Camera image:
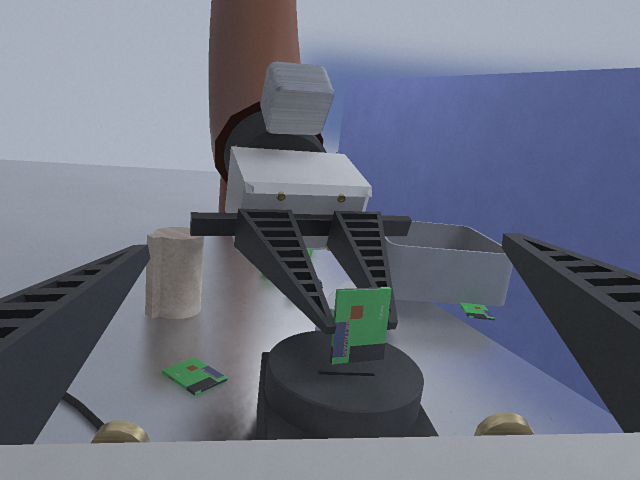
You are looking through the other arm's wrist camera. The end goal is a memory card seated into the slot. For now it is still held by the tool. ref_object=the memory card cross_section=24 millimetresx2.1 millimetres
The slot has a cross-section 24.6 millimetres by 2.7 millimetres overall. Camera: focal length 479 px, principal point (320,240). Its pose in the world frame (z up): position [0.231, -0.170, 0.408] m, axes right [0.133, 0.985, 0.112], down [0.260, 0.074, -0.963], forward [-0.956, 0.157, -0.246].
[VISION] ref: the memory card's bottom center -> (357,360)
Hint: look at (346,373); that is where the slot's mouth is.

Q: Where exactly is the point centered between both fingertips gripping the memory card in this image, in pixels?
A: (362,328)
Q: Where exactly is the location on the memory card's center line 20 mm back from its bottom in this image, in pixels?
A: (361,316)
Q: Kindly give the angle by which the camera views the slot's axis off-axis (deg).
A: 61
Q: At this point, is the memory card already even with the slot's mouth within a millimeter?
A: No
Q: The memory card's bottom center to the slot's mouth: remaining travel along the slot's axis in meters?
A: 0.009 m
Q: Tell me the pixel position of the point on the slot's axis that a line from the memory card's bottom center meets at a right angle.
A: (348,354)
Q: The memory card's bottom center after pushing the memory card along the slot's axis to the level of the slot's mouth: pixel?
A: (354,379)
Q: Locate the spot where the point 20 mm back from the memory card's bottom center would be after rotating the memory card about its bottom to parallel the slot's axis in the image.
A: (363,317)
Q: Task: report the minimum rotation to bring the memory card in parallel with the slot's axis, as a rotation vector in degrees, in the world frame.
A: [-2, 3, 0]
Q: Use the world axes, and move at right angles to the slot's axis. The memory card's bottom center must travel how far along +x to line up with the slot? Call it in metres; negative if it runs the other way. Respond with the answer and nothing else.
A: -0.005
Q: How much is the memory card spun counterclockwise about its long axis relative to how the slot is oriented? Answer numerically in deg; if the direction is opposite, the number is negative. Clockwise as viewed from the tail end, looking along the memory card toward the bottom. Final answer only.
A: +12
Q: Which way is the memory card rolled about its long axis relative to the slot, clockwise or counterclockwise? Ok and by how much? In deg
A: 12° counterclockwise
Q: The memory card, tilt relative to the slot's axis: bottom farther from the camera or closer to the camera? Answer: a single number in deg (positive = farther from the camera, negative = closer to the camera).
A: -2
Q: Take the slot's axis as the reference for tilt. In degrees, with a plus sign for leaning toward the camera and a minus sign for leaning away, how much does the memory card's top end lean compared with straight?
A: -2°
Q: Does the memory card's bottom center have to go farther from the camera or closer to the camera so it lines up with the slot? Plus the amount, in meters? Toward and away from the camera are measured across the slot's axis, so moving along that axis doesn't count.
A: 0.005 m farther
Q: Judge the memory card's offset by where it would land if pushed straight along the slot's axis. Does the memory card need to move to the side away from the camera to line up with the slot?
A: Yes
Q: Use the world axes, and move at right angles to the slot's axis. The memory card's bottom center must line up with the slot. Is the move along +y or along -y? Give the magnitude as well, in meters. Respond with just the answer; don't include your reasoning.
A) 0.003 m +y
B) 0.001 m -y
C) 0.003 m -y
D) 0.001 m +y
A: C
